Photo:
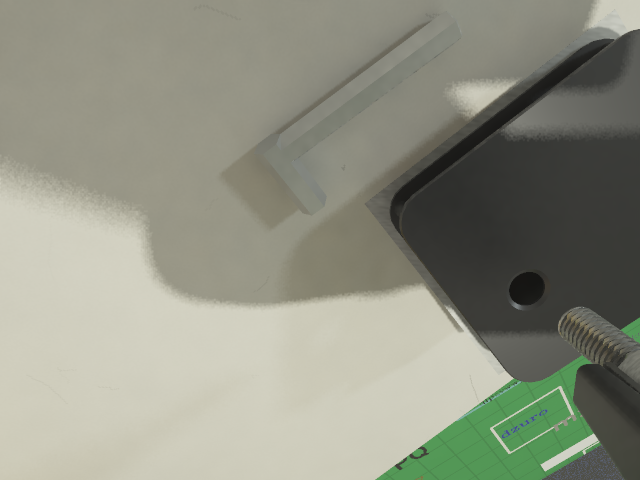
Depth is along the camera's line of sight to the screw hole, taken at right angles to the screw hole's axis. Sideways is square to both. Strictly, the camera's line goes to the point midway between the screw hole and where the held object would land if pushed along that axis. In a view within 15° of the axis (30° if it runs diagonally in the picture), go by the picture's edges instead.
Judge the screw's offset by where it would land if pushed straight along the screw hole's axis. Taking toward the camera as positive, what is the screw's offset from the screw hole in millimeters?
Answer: -1.7 mm
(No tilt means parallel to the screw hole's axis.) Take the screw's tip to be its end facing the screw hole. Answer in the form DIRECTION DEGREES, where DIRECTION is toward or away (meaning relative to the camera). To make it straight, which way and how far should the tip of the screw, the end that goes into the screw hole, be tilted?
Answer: away 5
